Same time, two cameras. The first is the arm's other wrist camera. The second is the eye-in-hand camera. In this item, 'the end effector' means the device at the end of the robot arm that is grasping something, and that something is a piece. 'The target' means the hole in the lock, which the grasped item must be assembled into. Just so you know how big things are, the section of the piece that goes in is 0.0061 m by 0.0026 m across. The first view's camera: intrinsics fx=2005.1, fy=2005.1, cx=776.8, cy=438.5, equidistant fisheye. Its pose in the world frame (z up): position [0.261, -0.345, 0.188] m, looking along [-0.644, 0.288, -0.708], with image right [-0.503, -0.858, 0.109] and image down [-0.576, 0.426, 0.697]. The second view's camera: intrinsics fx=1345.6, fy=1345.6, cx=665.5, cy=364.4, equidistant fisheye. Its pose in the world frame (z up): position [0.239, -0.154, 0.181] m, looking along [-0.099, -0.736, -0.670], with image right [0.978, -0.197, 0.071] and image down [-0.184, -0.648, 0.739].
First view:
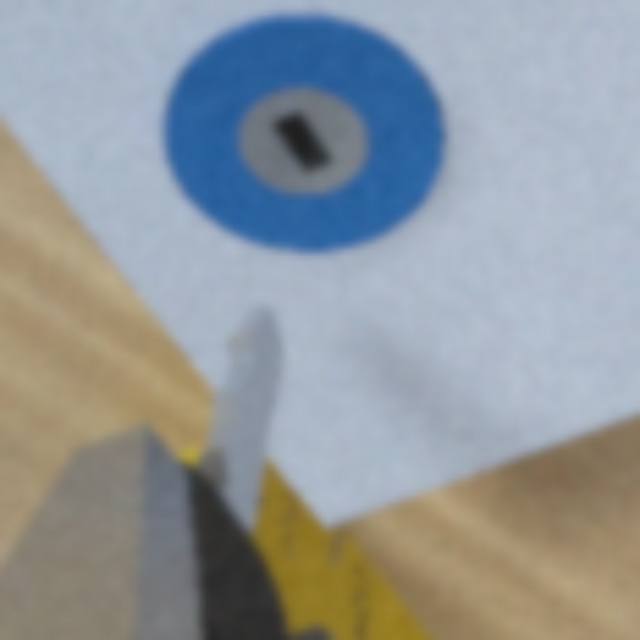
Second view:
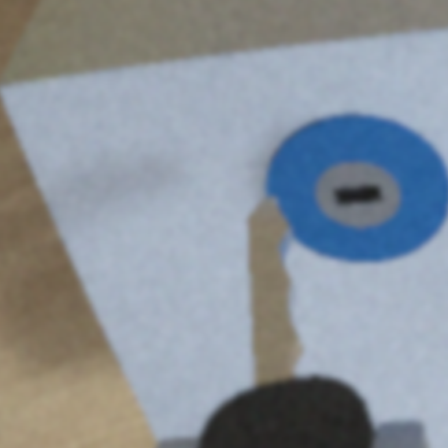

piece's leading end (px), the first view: (259, 317)
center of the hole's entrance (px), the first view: (303, 142)
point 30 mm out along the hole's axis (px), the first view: (277, 356)
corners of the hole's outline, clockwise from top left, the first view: (270, 122), (300, 109), (335, 161), (306, 174)
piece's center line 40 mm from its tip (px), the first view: (204, 585)
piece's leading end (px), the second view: (271, 204)
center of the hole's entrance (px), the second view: (357, 194)
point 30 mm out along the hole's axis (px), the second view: (336, 350)
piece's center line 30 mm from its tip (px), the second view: (281, 377)
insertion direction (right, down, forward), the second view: [-0.07, -0.74, 0.67]
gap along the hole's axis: 11 mm
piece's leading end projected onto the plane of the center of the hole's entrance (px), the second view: (282, 152)
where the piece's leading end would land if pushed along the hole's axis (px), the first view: (269, 243)
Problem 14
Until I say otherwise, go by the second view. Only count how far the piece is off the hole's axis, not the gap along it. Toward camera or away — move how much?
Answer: 5 mm away from the camera.
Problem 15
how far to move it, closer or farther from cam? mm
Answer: farther, 5 mm
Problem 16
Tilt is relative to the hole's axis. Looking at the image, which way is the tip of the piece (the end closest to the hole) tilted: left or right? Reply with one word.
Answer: left
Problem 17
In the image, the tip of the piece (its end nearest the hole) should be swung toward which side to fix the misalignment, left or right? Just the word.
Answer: right
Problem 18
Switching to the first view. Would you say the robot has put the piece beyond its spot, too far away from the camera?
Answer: Yes
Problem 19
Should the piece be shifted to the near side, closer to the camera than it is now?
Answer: Yes
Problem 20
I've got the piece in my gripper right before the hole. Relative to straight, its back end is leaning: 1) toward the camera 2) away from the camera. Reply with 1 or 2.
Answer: 1
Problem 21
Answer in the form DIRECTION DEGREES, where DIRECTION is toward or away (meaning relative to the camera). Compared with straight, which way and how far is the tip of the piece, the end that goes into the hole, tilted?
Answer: away 10
